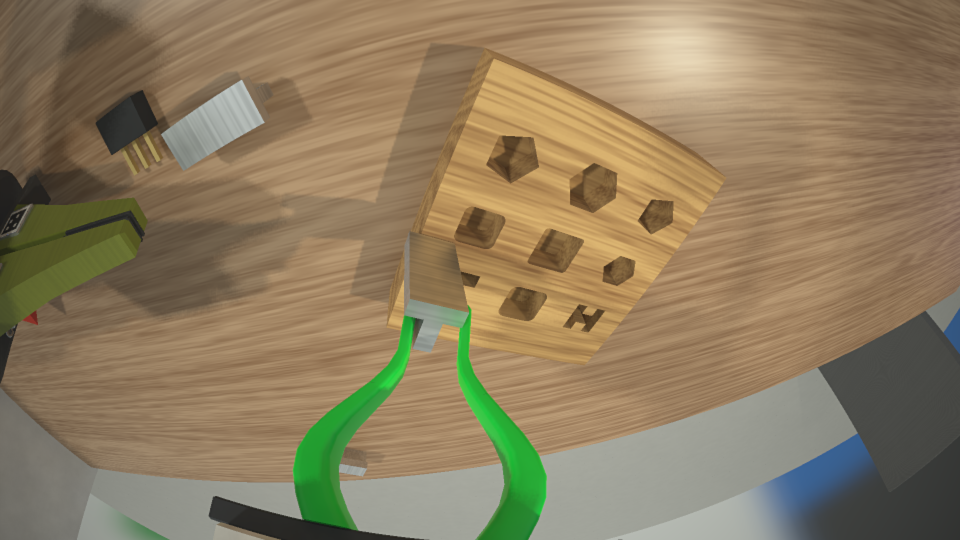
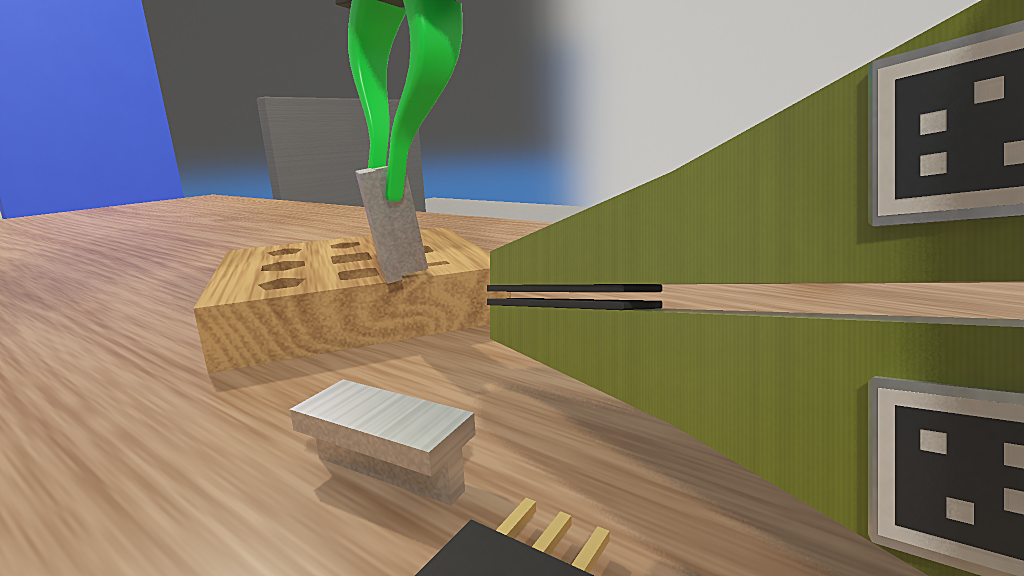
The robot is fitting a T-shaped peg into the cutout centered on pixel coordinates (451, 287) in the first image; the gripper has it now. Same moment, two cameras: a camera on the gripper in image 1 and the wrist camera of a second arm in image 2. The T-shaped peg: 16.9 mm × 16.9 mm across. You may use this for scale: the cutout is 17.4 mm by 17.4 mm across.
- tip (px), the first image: (424,257)
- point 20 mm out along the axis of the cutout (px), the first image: (454,324)
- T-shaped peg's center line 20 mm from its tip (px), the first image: (427,288)
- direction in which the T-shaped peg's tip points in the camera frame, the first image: [-0.15, -0.52, 0.84]
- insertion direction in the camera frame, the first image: [-0.10, -0.62, 0.78]
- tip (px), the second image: (405,272)
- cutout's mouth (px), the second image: (428,264)
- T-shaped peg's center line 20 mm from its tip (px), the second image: (393,222)
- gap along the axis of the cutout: 1.7 mm
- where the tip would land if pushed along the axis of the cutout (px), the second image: (406,276)
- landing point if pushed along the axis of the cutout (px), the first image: (424,254)
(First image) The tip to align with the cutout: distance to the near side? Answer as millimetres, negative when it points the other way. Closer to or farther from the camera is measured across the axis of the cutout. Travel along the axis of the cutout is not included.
-16.6
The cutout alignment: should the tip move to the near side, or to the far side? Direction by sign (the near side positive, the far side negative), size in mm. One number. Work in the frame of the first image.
-16.6
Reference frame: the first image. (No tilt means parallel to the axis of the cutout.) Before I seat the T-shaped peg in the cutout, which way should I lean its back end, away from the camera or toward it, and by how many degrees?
Away from the camera, by 7 degrees.
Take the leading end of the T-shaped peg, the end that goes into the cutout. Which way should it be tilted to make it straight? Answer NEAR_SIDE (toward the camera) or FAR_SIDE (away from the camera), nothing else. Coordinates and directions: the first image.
NEAR_SIDE
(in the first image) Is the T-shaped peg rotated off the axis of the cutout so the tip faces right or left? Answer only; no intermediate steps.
left
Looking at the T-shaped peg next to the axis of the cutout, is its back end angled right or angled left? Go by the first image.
right
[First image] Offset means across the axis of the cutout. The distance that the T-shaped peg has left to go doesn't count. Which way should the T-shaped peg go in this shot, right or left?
It should go right.
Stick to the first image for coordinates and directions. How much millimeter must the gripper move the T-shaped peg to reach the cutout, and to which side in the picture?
9.6 mm to the right
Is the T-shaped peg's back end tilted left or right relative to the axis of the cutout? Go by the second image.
left
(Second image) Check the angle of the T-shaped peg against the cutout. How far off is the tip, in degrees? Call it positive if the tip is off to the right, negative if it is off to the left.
+7°
